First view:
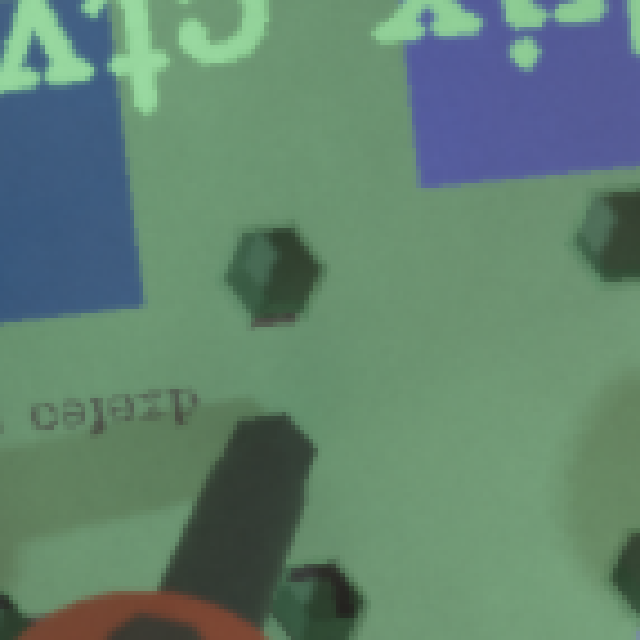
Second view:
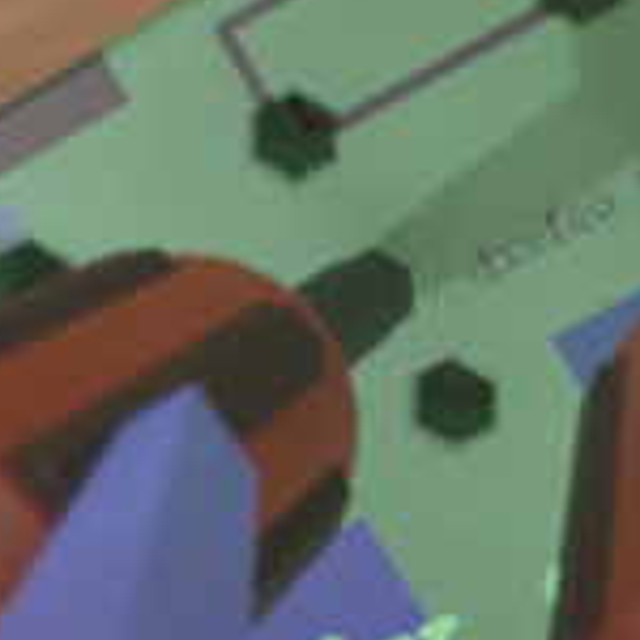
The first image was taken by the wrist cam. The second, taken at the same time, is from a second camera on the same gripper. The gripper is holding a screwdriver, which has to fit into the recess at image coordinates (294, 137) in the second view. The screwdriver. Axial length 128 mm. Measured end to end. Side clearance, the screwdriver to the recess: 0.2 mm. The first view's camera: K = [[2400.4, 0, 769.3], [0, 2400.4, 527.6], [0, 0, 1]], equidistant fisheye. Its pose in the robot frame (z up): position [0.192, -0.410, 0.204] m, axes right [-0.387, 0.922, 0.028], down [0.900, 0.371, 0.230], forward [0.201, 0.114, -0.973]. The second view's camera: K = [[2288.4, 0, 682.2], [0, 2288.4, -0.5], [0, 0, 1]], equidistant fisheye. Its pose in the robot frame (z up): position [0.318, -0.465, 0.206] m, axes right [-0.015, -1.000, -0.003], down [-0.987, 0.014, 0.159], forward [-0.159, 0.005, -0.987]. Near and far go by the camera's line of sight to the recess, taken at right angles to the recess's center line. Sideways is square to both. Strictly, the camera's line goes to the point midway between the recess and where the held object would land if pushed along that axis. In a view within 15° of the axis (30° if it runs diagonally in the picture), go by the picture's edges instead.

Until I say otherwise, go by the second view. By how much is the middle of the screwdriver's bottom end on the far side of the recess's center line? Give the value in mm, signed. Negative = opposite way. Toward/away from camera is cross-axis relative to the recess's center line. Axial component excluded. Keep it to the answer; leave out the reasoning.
8
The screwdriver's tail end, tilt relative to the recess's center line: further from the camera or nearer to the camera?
nearer
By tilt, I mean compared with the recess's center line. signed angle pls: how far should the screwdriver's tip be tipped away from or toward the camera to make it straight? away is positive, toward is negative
-3°
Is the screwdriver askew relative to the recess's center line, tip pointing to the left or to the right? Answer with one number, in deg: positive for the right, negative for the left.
8
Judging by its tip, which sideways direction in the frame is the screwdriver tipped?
Right
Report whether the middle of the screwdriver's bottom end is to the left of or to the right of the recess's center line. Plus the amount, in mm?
right, 16 mm
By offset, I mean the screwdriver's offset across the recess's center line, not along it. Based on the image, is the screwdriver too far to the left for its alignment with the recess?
No
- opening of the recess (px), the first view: (314, 607)
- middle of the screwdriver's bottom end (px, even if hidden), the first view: (271, 454)
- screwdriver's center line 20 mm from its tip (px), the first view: (240, 530)
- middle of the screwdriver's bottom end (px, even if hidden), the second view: (375, 289)
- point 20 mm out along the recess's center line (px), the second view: (260, 181)
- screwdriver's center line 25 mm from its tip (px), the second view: (317, 331)
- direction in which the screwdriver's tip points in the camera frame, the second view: [0.09, -0.03, 1.00]
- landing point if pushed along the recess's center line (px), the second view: (383, 272)
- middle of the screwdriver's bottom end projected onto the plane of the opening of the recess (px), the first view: (283, 440)
